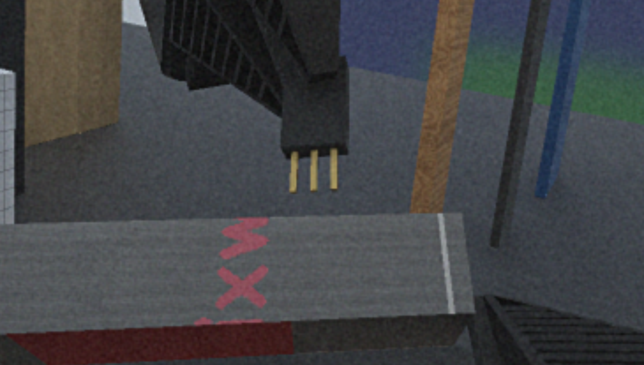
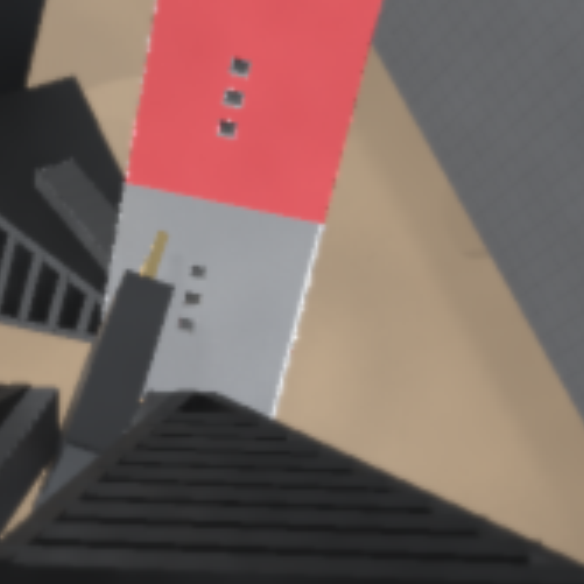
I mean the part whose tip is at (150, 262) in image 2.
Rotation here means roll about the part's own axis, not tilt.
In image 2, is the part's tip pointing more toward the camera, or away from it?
away
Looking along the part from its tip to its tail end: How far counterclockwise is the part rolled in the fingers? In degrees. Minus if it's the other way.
23
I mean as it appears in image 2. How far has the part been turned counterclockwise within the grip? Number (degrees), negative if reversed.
-23
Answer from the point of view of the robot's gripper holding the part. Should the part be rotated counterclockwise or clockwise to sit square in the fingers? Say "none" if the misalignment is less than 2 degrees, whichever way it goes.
counterclockwise
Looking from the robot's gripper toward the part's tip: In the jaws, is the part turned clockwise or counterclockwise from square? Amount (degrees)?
clockwise, 23 degrees
